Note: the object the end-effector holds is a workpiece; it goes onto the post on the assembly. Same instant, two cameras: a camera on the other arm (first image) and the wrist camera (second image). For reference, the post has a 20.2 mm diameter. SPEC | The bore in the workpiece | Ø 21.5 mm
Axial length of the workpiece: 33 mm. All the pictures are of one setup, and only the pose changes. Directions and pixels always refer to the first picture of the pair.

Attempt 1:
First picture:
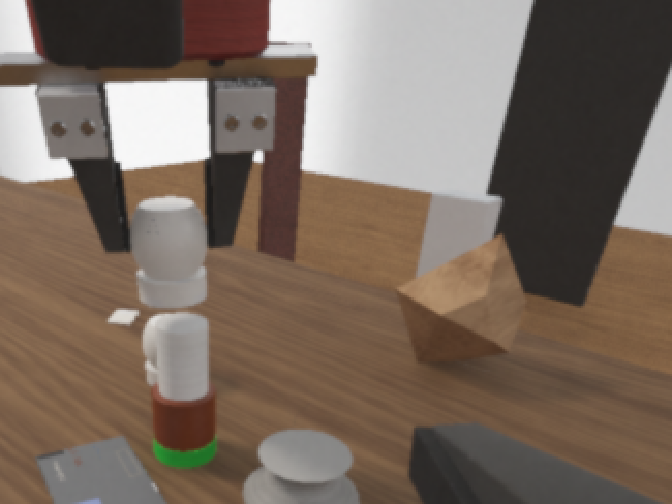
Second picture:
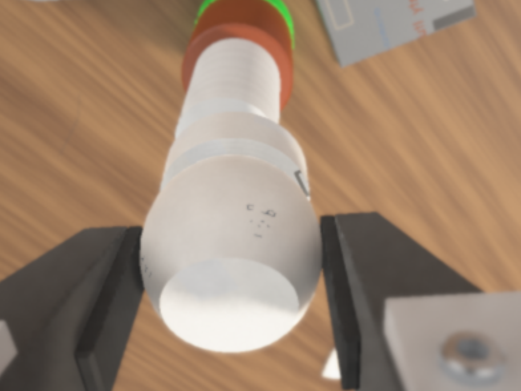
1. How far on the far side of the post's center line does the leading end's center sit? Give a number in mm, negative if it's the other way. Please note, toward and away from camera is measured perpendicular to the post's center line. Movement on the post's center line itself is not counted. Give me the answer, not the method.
-1
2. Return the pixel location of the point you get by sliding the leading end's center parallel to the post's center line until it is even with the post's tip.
[174, 323]
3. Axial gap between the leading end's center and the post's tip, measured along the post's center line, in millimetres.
11 mm

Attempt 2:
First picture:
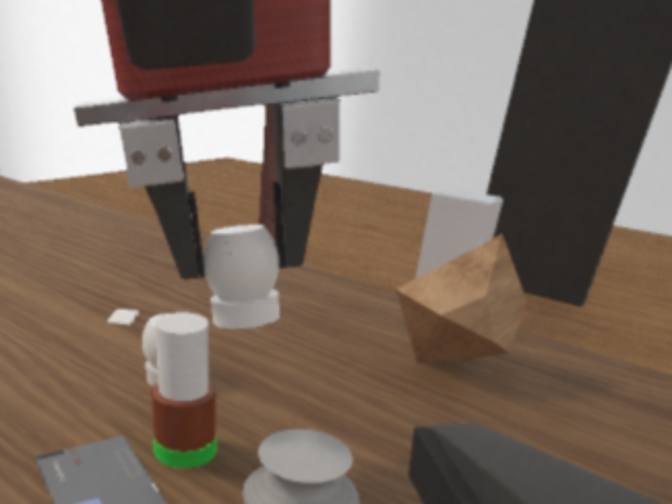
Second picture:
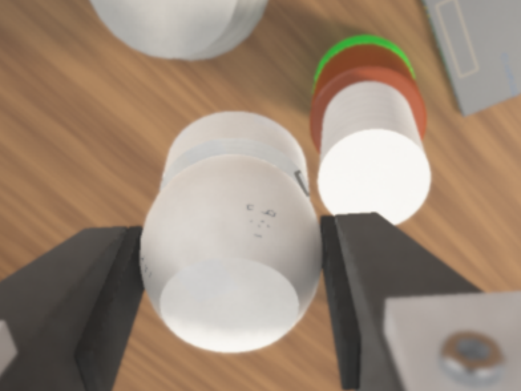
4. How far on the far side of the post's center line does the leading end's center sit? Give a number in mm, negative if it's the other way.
-2
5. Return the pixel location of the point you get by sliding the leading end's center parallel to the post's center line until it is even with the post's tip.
[246, 325]
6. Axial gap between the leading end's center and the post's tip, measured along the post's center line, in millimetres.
2 mm

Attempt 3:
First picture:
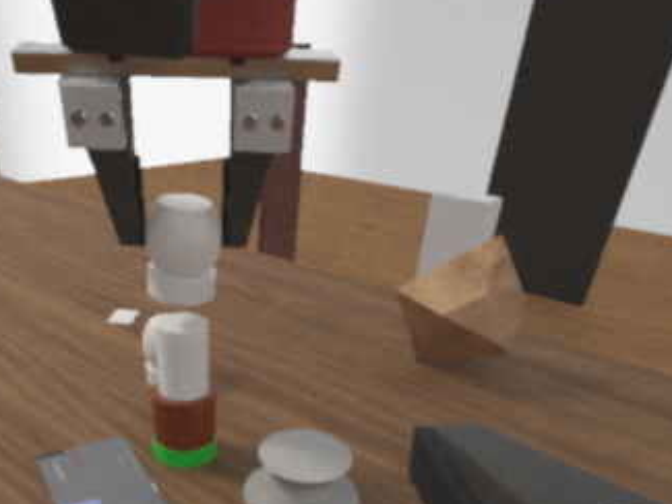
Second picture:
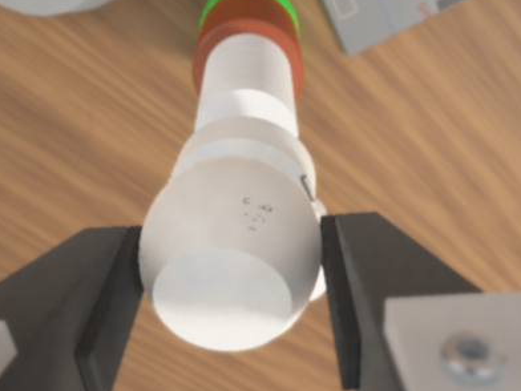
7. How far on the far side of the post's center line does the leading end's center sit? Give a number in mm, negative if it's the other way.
2
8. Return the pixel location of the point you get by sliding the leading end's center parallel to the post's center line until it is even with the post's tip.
[181, 320]
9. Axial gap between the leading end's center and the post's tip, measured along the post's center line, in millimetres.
12 mm
